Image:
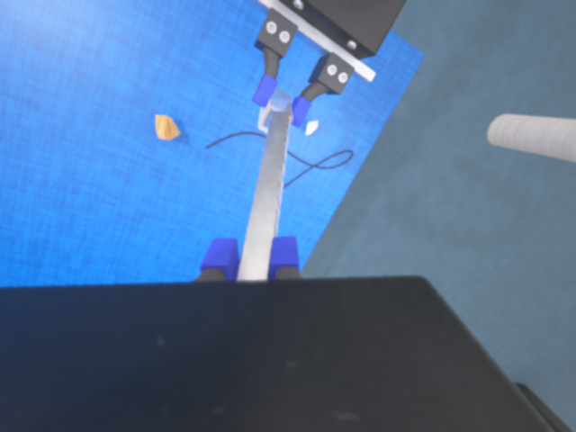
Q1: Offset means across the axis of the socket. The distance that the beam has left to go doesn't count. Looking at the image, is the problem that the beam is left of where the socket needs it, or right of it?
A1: It's right of it.
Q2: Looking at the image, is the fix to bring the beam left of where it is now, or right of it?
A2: The fix is to bring it left.
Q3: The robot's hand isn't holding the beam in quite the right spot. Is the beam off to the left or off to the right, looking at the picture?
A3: It's off to the right.
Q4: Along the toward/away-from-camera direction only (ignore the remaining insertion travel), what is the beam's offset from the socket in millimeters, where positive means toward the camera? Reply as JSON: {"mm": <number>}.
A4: {"mm": 5.3}
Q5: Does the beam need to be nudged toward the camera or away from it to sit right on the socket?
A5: Away from it
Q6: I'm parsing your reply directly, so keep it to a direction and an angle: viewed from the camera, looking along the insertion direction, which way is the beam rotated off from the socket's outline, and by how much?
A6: counterclockwise 31.5°
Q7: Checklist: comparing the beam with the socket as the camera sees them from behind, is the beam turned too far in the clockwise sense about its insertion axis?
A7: No
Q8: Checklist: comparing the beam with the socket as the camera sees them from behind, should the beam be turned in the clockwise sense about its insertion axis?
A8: Yes
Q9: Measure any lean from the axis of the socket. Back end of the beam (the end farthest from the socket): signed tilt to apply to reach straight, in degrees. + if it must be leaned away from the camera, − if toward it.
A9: -9.3°
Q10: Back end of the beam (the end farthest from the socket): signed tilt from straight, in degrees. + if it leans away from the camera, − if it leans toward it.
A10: 9.3°
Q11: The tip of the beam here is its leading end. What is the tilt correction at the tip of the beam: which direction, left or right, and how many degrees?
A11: Left, 5.2°
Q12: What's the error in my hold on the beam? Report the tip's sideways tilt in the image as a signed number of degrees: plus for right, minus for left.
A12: 5.2°
